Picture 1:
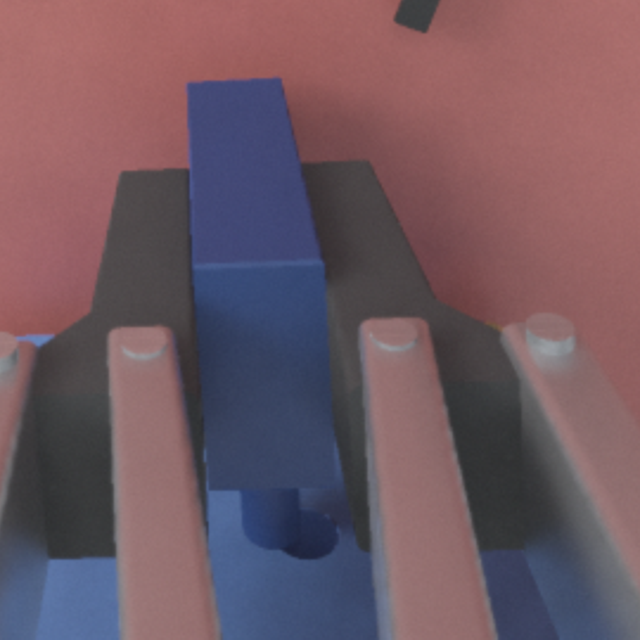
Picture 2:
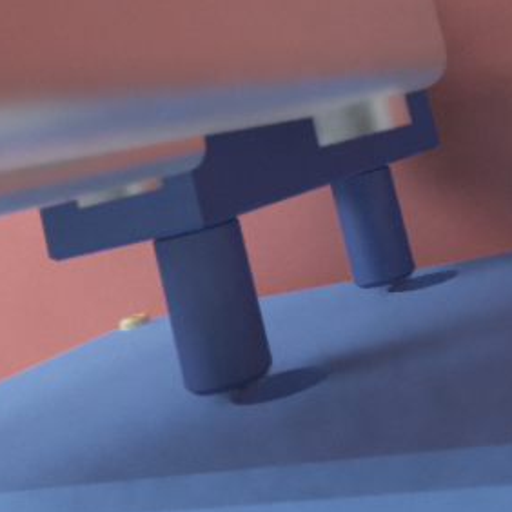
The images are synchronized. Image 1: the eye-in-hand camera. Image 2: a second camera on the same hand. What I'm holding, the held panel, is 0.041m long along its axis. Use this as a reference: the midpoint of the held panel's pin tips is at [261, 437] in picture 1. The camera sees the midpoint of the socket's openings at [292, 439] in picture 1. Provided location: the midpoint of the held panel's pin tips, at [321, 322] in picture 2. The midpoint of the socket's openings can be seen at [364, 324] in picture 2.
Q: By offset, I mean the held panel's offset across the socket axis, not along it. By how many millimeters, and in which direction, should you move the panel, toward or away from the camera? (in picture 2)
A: 1 mm toward the camera
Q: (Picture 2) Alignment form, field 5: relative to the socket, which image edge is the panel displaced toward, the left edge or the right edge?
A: Left edge
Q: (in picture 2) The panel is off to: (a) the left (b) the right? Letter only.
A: a
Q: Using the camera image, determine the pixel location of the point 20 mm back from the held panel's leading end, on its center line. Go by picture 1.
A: [253, 304]
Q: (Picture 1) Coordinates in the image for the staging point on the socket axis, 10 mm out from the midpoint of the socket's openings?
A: [288, 373]
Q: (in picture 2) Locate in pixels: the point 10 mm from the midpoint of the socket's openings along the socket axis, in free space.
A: [338, 221]
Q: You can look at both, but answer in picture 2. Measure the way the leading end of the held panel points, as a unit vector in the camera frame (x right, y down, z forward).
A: [0.25, 0.96, -0.11]
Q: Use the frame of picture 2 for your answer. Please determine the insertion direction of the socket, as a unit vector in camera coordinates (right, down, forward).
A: [0.25, 0.96, -0.11]
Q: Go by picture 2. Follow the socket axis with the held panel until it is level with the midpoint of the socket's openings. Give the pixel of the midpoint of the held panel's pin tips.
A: [324, 332]
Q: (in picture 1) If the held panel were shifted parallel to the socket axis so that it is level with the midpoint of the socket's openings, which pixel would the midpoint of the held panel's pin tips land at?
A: [262, 443]
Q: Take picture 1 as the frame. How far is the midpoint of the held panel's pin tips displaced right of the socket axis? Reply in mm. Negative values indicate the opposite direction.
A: -4
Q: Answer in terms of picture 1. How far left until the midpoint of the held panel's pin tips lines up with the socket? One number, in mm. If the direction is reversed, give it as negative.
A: -4
